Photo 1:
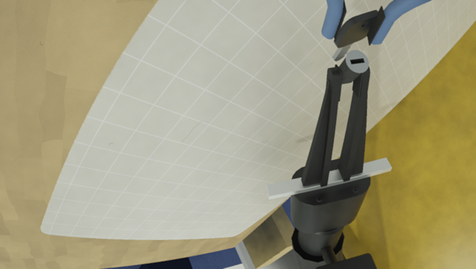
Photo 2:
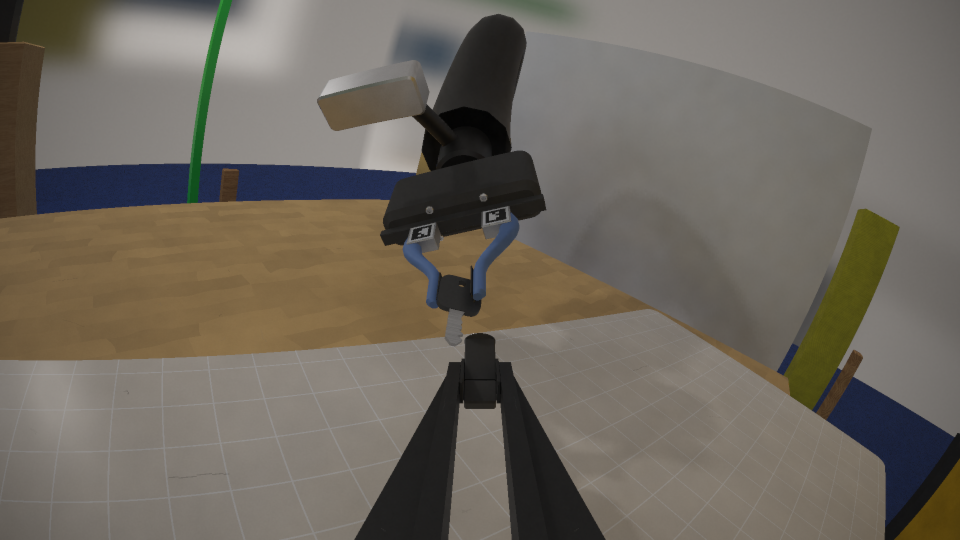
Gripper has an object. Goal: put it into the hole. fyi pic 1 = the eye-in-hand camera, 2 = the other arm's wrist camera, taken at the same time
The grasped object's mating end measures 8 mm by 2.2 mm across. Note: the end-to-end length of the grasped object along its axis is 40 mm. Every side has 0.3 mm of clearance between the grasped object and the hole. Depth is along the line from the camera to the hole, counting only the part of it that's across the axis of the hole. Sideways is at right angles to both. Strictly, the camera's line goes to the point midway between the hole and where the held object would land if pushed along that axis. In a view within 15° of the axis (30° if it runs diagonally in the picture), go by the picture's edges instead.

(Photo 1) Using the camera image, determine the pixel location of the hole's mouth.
[357, 61]

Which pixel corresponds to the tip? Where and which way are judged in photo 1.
[336, 59]

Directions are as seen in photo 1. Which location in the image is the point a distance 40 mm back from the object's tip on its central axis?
[366, 16]

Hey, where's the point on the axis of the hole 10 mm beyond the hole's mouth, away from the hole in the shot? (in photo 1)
[363, 53]

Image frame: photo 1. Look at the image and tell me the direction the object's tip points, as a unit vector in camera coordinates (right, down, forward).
[0.00, 0.21, 0.98]

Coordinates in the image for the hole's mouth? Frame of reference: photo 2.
[479, 342]

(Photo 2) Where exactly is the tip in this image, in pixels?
[452, 344]

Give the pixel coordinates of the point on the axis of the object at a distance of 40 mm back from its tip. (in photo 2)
[462, 279]

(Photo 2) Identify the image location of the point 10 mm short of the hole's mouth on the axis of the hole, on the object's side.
[479, 323]

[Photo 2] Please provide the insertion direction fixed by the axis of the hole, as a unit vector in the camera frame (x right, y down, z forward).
[0.00, 0.74, -0.68]

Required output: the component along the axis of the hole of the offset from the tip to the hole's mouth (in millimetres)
0.3 mm

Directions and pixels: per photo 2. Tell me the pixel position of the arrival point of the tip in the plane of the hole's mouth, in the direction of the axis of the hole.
[452, 345]

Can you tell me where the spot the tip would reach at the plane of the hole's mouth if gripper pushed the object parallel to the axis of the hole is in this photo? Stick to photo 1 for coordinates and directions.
[336, 59]

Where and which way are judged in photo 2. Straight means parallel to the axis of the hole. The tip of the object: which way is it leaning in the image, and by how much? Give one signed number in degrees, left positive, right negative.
4°

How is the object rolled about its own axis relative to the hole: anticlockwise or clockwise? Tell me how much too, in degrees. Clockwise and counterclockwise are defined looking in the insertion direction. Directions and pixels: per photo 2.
Anticlockwise, 15°

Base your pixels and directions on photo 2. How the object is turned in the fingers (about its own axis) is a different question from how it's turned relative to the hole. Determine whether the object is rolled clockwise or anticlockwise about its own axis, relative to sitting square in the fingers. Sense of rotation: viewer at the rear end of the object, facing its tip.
Anticlockwise

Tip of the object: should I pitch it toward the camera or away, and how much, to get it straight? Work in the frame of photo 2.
Away, 3°

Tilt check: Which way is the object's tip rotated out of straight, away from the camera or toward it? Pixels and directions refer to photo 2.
The tip is rotated 3° toward the camera.

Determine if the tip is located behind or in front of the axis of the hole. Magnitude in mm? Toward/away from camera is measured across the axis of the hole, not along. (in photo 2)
Behind, 3.1 mm
